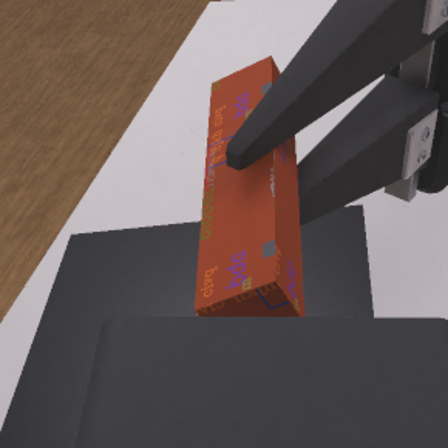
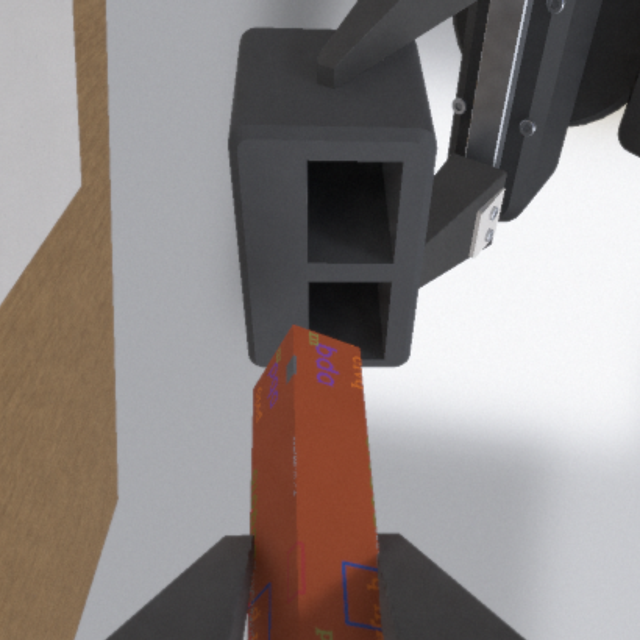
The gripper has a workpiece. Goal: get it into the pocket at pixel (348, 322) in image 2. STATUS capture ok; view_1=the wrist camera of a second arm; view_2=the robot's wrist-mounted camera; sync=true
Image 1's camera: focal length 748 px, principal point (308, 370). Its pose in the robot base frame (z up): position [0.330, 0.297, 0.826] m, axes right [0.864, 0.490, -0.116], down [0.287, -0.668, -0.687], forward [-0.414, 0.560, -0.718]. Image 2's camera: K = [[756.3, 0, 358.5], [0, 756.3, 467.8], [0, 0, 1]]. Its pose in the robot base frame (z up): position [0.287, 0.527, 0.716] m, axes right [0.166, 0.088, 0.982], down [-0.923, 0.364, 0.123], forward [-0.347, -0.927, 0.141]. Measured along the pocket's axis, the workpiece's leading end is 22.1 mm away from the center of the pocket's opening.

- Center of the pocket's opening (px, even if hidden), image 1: (200, 369)
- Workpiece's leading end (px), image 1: (250, 317)
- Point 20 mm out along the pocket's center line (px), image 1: (207, 291)
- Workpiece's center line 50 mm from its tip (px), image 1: (251, 171)
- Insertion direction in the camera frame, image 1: [0.03, 0.76, -0.65]
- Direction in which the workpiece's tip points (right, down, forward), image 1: [0.04, 0.77, -0.63]
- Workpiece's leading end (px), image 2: (305, 368)
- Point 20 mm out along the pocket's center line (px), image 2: (352, 389)
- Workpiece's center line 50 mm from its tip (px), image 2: (312, 604)
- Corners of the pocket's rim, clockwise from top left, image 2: (308, 281), (391, 282), (384, 359), (308, 359)
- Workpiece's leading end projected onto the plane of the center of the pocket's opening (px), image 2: (305, 293)
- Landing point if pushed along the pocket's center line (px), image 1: (247, 402)

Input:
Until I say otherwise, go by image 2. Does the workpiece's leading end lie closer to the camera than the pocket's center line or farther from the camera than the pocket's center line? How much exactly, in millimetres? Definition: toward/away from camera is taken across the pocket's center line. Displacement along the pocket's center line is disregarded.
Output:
Closer, 8.3 mm

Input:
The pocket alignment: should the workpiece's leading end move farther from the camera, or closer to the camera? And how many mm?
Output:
Farther, 8.3 mm

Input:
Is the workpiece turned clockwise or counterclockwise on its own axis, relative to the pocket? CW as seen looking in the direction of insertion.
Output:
Clockwise

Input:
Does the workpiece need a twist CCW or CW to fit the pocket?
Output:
It needs a 26° twist CCW.

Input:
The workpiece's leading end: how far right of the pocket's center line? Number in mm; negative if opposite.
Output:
-9.1

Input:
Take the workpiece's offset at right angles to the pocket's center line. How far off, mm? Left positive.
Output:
9.1 mm

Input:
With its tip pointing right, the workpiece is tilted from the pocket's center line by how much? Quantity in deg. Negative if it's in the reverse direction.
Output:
-1

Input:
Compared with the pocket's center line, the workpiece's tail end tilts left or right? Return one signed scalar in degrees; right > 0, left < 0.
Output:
1

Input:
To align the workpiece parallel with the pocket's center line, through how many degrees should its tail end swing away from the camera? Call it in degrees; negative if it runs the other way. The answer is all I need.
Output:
-1

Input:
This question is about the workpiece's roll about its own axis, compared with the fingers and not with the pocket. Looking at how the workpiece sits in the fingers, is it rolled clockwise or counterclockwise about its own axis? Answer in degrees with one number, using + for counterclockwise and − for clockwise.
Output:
-26

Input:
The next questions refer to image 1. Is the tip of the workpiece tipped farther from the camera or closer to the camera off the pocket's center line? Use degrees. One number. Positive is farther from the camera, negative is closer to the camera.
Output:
1
